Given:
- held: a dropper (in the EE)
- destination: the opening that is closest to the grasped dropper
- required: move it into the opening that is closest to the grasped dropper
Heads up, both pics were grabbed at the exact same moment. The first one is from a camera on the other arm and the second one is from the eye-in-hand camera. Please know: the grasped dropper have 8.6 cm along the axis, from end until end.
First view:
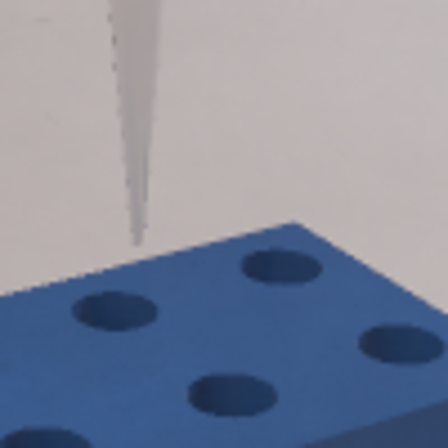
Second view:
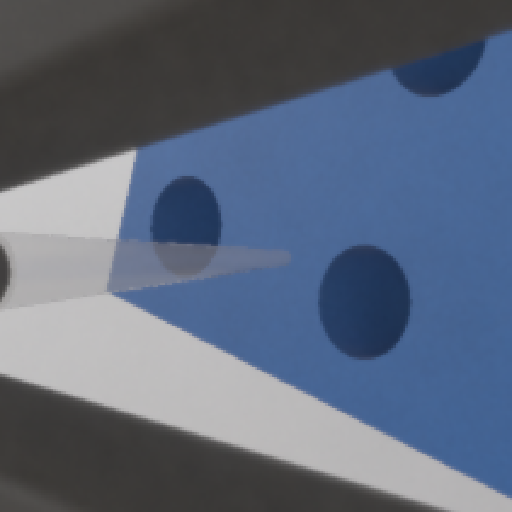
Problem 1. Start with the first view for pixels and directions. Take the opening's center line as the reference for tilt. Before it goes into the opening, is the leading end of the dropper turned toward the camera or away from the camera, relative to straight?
toward
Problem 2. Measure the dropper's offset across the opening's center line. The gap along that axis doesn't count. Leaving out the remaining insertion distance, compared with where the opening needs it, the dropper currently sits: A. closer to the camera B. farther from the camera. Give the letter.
A
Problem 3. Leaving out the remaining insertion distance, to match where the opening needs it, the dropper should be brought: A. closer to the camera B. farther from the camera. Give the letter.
B
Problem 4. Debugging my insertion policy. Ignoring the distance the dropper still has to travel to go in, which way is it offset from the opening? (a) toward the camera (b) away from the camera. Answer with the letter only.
a
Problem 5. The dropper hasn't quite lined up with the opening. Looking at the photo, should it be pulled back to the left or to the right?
It should be pulled back to the left.
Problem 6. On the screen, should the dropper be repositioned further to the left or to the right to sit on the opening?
It should be repositioned further to the left.
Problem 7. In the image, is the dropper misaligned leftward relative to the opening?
No
